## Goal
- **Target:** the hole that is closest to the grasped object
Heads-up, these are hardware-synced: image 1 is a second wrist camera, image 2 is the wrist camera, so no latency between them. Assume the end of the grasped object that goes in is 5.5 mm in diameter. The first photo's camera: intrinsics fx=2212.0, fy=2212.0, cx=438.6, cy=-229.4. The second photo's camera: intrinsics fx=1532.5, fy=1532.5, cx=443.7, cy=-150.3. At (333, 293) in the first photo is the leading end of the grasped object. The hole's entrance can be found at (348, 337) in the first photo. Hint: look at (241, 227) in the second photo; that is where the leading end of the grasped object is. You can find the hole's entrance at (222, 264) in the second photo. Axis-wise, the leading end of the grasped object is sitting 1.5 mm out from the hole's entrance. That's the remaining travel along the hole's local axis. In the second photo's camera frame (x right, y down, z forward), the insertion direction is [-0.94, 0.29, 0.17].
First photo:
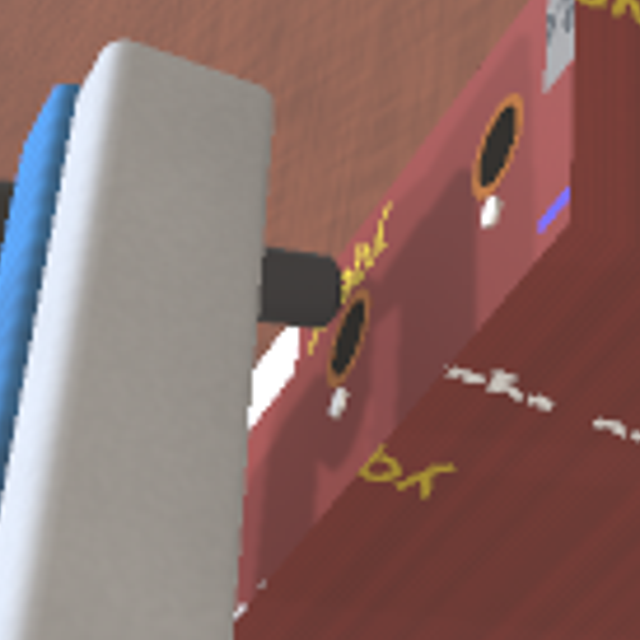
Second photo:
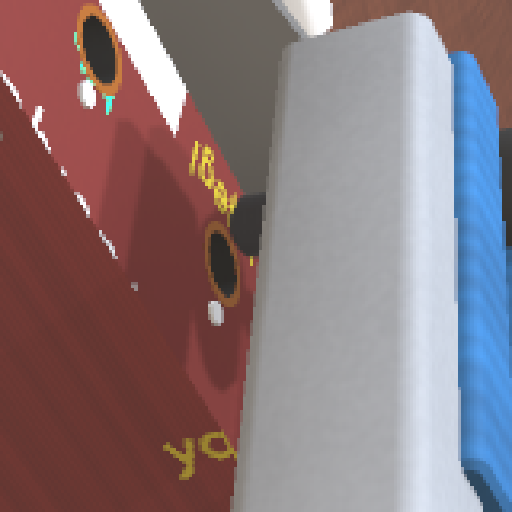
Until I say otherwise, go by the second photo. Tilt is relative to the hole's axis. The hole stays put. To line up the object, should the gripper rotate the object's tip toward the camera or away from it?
Rotate the tip 10.5° toward the camera.
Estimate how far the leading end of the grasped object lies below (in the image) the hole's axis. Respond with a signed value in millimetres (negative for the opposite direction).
-2.7
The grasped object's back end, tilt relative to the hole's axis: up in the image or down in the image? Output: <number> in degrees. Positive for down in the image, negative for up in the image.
5.7
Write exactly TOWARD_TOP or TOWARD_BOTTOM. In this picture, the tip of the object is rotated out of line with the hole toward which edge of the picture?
TOWARD_TOP
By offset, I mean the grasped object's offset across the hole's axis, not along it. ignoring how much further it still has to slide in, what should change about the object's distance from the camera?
make it closer
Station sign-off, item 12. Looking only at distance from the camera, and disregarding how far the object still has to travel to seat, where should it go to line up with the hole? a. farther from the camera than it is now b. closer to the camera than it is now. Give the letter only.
b
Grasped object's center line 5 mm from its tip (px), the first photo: (271, 285)
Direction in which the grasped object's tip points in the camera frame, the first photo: [0.91, 0.21, 0.36]
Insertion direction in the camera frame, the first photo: [0.90, 0.37, 0.23]
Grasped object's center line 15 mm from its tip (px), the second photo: (393, 204)
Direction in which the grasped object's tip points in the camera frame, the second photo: [-0.91, 0.22, 0.36]
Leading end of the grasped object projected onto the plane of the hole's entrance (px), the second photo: (226, 231)
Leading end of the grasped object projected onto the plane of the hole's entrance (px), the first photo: (351, 299)
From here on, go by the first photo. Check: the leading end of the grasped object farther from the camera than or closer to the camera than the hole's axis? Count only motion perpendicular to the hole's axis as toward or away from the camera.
Farther
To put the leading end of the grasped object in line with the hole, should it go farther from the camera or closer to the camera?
Closer
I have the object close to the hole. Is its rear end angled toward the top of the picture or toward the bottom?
Bottom
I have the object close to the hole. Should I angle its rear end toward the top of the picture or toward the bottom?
Top
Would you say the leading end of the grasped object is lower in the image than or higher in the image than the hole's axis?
Higher
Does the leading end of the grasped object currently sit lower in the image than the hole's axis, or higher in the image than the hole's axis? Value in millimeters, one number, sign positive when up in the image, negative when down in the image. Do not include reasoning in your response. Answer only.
2.7
